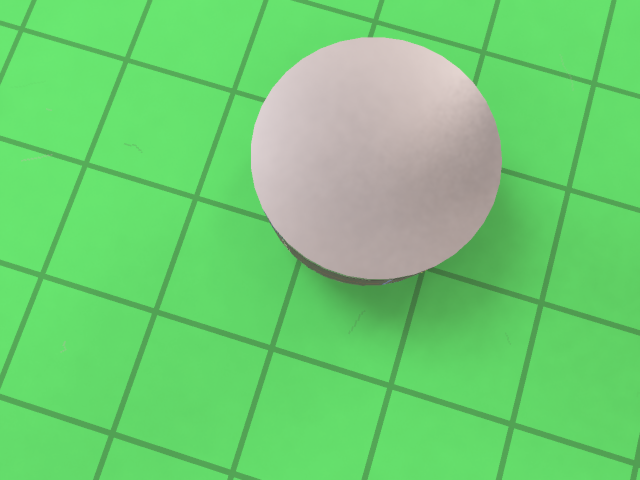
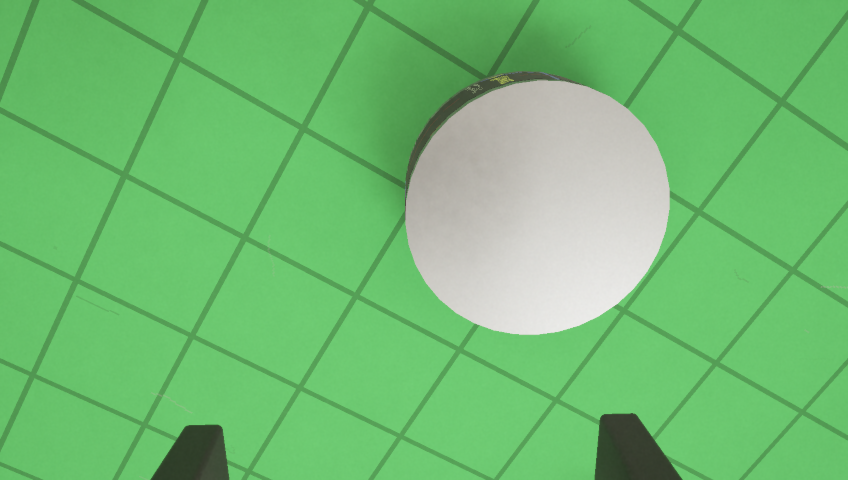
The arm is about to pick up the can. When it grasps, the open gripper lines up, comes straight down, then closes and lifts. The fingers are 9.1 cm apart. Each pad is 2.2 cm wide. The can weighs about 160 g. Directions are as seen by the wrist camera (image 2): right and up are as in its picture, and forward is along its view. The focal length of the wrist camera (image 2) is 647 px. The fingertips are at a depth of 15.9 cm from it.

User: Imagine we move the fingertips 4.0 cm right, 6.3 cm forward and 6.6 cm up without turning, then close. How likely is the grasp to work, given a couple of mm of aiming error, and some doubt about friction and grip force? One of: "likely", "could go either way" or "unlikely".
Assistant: likely

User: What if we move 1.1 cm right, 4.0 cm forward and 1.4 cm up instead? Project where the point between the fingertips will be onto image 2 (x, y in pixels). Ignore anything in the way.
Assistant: (450, 367)
